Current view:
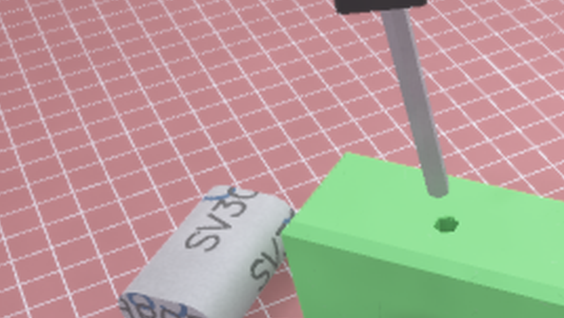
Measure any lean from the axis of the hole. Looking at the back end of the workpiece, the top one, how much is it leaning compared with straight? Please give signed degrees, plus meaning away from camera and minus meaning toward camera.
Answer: -5.1°
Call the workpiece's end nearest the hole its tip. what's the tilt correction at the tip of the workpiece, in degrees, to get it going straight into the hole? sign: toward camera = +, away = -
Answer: +5.1°
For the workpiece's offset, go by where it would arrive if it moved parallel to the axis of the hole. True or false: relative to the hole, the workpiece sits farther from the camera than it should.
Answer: False
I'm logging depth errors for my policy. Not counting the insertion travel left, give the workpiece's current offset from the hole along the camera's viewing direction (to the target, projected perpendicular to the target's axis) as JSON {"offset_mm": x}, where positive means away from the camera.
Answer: {"offset_mm": -2.3}
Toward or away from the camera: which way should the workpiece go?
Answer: Away from the camera
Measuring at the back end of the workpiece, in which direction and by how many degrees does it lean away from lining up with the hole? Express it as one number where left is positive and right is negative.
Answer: +5.1°
